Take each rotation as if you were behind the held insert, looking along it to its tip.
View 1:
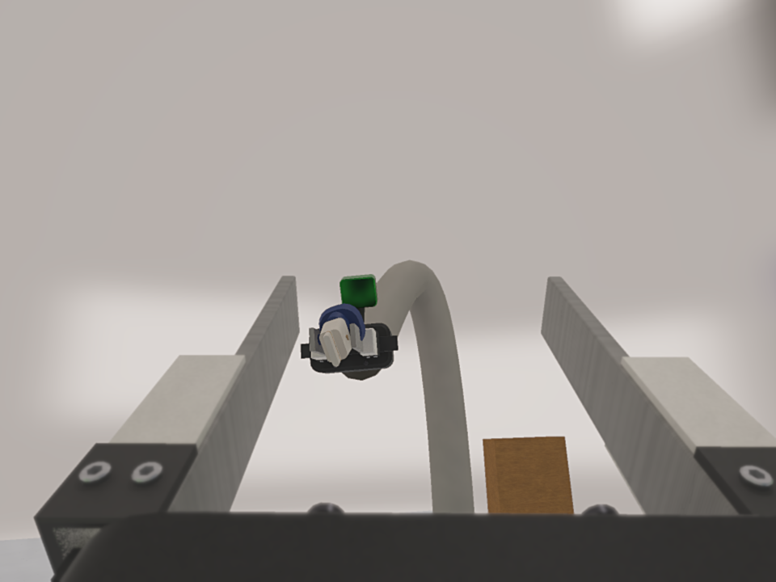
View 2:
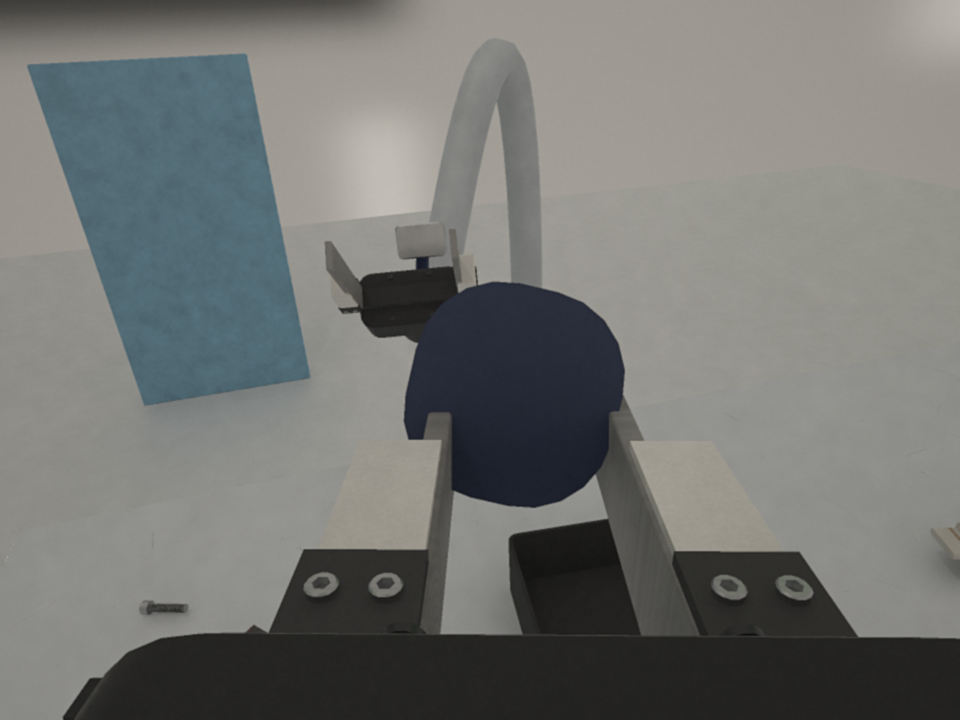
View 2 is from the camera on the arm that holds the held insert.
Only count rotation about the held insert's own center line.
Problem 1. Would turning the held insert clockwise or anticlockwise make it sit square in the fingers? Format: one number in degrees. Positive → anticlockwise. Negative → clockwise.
13

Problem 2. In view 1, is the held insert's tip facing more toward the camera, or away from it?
toward

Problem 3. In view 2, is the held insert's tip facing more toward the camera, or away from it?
away

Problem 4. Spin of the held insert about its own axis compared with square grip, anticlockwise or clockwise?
clockwise
